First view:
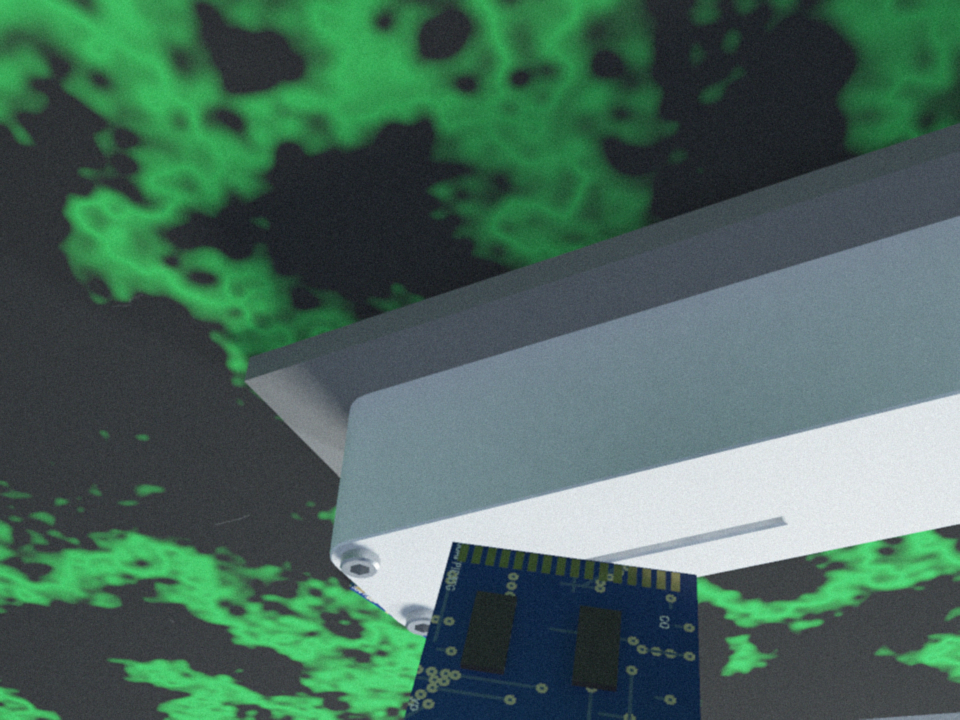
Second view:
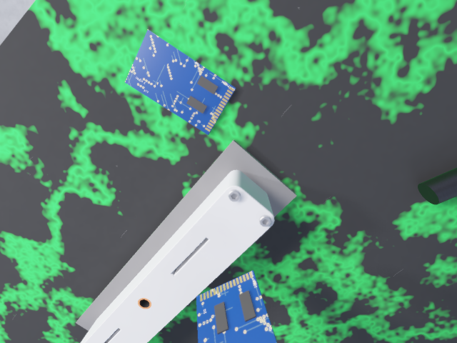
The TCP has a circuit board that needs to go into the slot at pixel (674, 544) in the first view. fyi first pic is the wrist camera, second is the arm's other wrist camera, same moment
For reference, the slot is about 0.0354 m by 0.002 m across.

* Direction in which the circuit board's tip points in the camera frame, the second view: [-0.19, -0.44, 0.88]
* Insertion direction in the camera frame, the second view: [0.06, -0.27, 0.96]
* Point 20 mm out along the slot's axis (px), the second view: (180, 283)
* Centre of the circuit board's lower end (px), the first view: (572, 560)
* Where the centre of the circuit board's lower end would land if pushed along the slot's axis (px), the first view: (569, 489)
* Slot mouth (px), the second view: (189, 257)
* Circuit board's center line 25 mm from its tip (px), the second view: (234, 335)
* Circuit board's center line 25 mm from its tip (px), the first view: (554, 704)
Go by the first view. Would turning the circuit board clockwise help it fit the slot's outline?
No.
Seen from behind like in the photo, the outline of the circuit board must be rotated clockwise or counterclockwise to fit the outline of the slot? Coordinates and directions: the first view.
counterclockwise
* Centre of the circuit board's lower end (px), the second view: (225, 283)
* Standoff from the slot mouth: 12.2 mm
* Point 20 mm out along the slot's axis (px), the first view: (688, 661)
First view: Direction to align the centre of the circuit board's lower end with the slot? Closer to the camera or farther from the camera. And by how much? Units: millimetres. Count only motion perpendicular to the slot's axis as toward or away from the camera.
Farther, 17.8 mm
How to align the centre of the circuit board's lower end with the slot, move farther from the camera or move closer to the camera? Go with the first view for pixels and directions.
Farther
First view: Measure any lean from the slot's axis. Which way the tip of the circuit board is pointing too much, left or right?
It points too much to the right.
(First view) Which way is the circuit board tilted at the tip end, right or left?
Right
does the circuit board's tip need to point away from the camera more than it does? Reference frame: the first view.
no
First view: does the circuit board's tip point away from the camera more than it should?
yes
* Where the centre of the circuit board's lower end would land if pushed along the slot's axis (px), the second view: (226, 267)
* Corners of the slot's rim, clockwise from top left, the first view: (570, 563), (781, 517), (784, 524), (574, 569)
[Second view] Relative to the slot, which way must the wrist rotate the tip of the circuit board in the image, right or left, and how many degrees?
Right, 16 degrees
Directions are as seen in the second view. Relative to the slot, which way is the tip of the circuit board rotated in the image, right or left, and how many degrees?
Left, 16 degrees
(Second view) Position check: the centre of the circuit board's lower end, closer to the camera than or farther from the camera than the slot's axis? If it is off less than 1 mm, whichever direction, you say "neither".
Farther
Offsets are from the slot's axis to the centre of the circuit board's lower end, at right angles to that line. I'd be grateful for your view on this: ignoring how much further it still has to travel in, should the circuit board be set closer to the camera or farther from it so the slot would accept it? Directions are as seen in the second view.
closer
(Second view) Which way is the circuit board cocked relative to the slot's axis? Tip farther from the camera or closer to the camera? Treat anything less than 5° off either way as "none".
Closer
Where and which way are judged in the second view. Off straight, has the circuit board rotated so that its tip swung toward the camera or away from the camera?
Toward the camera
